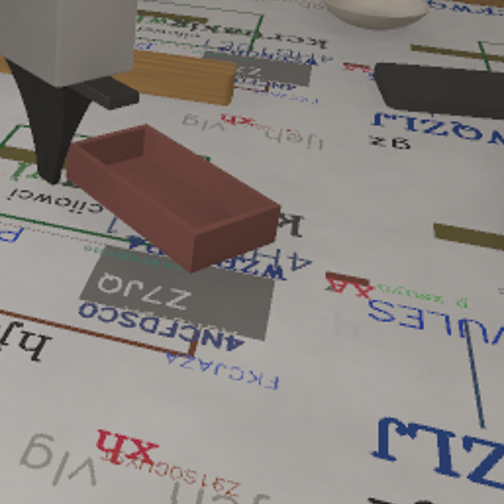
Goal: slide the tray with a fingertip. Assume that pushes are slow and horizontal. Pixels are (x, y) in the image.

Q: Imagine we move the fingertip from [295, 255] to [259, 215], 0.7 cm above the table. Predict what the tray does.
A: It slides, and turns counterclockwise by about 15° (seen from above).
